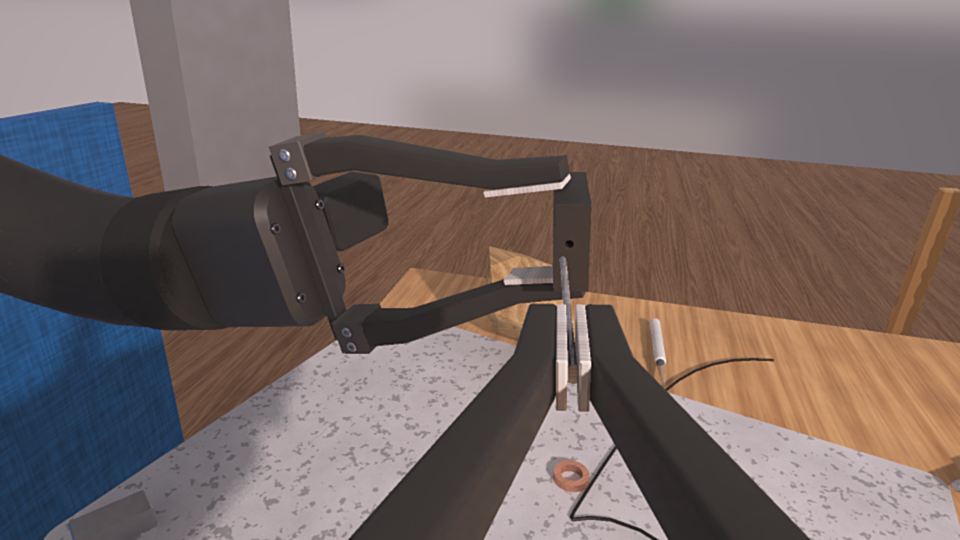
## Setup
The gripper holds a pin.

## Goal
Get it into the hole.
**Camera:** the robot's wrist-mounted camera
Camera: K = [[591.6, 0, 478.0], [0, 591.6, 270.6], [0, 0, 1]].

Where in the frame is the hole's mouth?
(569, 244)
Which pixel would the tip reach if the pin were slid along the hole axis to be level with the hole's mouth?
(562, 244)
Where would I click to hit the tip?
(562, 256)
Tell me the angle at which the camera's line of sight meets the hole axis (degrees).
23.5°
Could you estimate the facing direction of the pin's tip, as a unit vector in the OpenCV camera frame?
[0.09, -0.40, 0.91]
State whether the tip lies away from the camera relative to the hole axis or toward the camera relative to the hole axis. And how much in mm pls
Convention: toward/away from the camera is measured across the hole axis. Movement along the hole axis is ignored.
0 mm
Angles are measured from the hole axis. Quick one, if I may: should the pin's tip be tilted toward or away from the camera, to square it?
Toward
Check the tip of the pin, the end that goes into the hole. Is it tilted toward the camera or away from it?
Away from it
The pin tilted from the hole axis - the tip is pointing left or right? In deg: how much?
Left, 1.2°
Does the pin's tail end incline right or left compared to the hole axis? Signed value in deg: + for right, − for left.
1.2
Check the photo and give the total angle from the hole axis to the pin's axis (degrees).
2.7°
